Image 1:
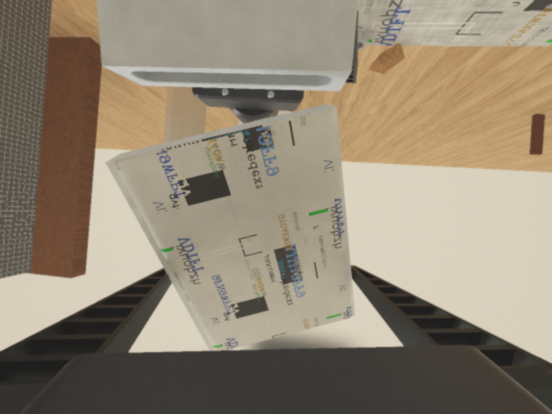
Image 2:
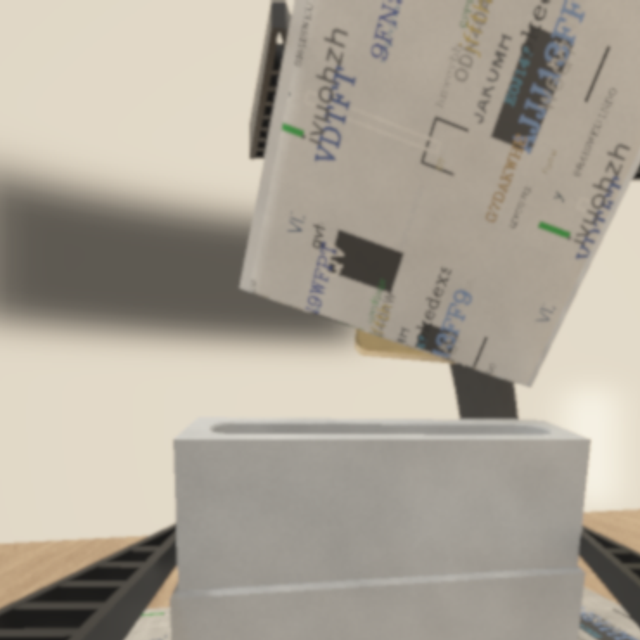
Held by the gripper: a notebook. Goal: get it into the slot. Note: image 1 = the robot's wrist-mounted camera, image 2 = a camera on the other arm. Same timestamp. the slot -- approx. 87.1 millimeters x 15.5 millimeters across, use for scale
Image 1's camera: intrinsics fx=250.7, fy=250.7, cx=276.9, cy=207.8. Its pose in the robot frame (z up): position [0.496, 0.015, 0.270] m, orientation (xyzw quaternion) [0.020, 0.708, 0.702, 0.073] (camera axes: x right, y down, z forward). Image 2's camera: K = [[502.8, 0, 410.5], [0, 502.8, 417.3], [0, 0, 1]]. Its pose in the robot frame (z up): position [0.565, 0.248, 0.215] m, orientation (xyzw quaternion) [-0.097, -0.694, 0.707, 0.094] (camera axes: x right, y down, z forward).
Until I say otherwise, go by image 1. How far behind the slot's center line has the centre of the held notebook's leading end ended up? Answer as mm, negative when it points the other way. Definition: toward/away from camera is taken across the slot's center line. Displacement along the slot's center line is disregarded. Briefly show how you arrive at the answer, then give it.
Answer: Image 1: leading end at (224, 130), slot at (231, 79)
Image 2: leading end at (393, 334), slot at (391, 427)
Let g be the gap along the axis, d the offset away from image 1's camera, and s the offset to the right in image 1
s ≈ -2.4 mm
In image 1 it looks 17.7 mm out along the axis: 0.96 g + 0.27 d = 17.7
In image 2 it looks 27.1 mm out along the axis: 0.98 g - 0.19 d - 0.02 s = 27.1
Solving: g = 23.9 mm, d = -19.3 mm
=> -19.3
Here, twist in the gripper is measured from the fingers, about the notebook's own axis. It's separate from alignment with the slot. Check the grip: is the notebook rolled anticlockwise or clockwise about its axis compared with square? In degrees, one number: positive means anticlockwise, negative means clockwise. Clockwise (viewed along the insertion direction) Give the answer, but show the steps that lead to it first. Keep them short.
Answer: Across its leading end, its midline runs from (114, 157) to (332, 105)
Square in the fingers, that would run from (117, 155) to (334, 105)
So it's rolled about 4° clockwise
=> -4
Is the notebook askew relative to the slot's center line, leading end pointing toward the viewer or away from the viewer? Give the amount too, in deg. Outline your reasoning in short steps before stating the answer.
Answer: If it were straight, the notebook would be seen about 84° from end-on
It's seen about 99° from end-on
Its tail end leans 99 - 84 = 15° away from the viewer, so its leading end points toward the viewer
=> Toward, 15°
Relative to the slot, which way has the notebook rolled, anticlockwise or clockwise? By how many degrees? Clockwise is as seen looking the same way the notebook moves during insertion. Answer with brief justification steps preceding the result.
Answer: Across its leading end, its midline runs from (114, 157) to (332, 105)
Matched to the slot, that would run from (125, 151) to (337, 107)
So it's rolled about 11° clockwise
=> Clockwise, 11°
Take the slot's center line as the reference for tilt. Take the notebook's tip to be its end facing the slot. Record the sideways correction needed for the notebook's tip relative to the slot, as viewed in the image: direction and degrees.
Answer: Right, 17°
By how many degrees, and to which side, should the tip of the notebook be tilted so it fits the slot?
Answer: 17° to the right
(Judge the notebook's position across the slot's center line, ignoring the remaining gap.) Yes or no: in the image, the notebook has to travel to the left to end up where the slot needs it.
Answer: No
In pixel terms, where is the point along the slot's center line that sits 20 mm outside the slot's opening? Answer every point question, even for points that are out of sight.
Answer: (230, 127)
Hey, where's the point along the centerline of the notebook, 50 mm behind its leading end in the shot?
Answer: (256, 236)
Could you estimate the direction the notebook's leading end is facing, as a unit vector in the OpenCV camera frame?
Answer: [-0.20, -0.86, -0.47]
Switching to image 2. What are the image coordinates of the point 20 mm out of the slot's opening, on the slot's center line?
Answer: (394, 349)
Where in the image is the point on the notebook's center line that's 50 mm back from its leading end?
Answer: (455, 148)
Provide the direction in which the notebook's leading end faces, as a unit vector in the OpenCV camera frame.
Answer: [-0.32, 0.85, 0.41]
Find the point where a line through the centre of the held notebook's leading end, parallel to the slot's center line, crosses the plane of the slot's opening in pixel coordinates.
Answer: (390, 415)
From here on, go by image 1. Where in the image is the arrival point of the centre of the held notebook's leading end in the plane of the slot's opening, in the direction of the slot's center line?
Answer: (225, 62)
